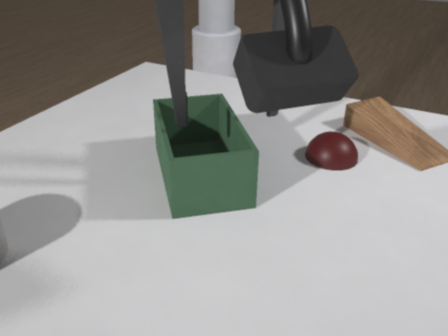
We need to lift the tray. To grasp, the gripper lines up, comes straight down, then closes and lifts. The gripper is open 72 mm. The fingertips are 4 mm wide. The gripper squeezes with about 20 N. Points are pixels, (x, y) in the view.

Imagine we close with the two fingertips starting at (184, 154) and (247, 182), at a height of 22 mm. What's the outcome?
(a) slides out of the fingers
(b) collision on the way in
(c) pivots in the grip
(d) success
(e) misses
b
